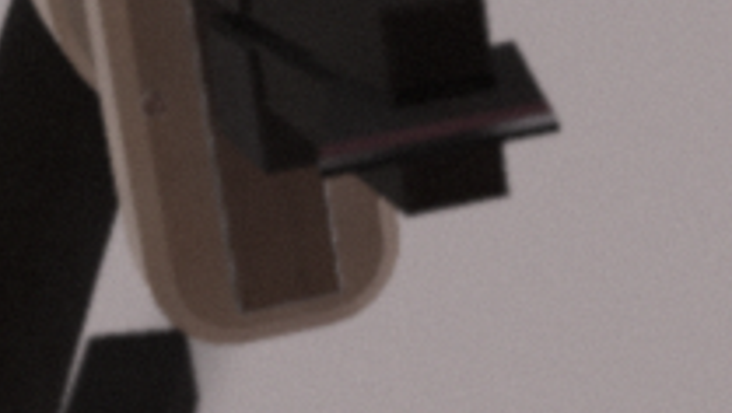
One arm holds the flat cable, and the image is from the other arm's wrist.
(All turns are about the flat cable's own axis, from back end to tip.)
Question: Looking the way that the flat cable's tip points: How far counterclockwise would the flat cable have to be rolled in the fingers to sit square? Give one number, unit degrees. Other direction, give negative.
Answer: 3.8
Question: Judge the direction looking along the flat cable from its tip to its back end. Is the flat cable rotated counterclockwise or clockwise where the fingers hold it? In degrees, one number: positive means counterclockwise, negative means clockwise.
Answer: 3.8
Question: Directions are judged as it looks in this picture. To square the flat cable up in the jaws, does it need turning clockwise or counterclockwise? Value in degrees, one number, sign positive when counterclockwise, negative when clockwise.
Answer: -3.8
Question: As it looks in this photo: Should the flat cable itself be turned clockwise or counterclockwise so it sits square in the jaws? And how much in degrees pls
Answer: clockwise, 3.8°
